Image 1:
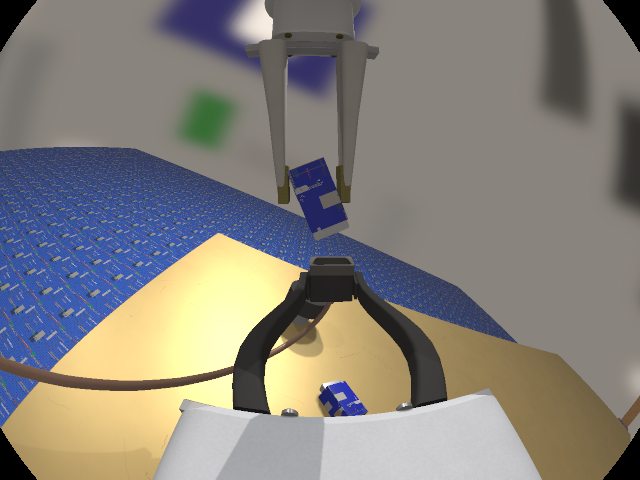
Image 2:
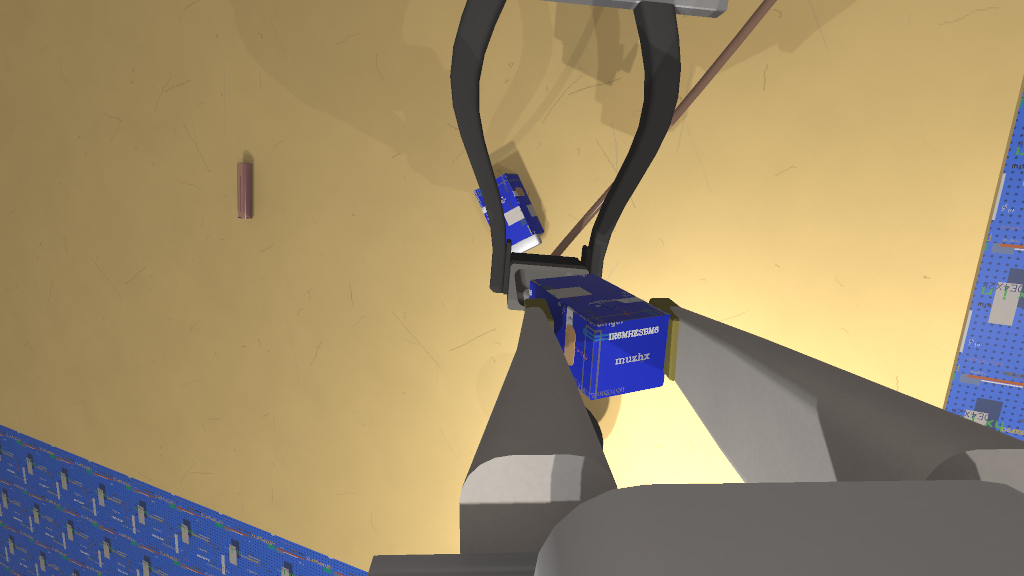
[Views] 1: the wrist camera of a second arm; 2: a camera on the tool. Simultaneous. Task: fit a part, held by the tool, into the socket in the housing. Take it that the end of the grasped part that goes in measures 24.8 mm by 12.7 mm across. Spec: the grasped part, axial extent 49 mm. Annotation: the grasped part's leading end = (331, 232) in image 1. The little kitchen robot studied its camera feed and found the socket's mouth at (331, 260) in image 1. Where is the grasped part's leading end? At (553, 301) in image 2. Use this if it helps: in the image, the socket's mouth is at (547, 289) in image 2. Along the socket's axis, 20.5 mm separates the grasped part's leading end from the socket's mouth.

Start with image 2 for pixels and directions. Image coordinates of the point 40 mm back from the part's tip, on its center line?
(614, 345)

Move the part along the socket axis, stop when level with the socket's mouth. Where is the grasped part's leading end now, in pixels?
(548, 289)

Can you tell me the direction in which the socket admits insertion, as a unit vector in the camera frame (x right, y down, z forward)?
[-0.02, -0.22, 0.97]

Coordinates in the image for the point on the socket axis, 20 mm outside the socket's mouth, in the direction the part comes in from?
(552, 302)

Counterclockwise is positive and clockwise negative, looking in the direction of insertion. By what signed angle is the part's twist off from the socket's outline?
+4°

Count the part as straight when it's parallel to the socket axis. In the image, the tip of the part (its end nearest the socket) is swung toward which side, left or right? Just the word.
left

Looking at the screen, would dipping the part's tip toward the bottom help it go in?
Yes

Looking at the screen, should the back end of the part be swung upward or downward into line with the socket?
upward

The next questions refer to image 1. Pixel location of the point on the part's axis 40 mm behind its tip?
(310, 178)

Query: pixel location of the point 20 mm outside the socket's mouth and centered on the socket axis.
(332, 233)

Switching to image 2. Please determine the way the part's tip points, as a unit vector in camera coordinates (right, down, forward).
[-0.38, -0.29, 0.88]

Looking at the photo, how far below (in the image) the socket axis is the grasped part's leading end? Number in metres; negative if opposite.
-0.0003

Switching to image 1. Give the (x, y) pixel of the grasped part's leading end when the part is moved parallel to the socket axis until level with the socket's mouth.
(331, 261)
